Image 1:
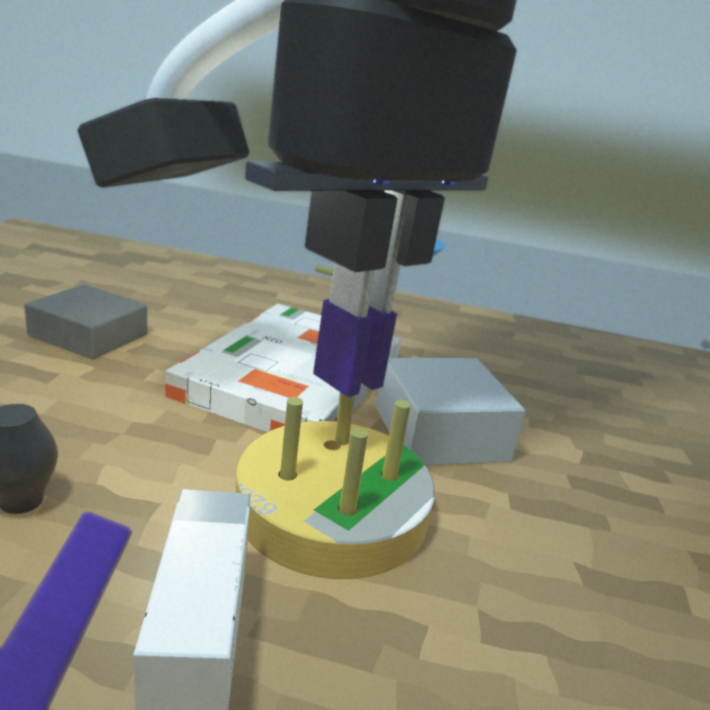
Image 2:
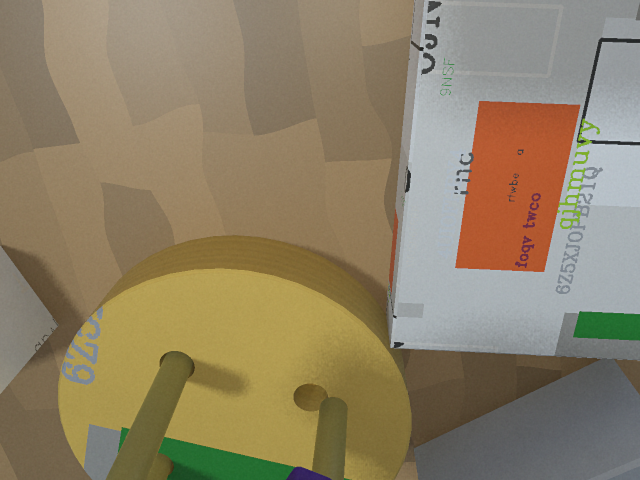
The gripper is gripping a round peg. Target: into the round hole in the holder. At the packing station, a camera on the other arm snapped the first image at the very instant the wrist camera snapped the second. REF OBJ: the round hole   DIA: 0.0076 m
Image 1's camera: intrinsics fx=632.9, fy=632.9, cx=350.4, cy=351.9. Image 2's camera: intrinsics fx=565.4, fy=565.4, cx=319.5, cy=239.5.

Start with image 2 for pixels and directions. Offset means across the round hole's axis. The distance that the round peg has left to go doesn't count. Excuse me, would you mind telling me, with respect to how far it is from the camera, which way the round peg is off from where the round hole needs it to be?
Too far from the camera
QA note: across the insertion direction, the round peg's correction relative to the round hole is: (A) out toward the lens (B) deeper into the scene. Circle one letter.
A
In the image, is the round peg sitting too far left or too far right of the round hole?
Right
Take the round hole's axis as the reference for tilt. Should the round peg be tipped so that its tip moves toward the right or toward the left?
Its tip should move toward the left.
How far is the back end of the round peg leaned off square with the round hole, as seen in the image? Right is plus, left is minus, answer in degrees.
-2°
